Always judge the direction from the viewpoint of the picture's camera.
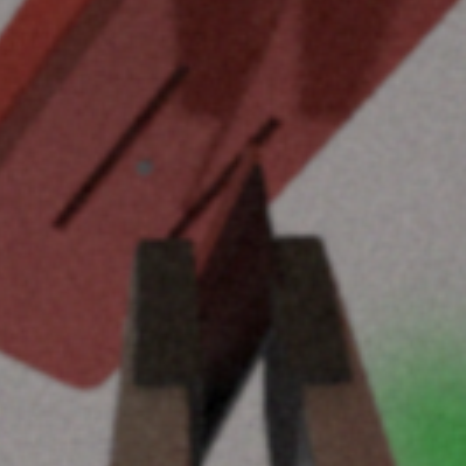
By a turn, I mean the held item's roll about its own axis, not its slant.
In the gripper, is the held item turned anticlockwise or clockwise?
Clockwise
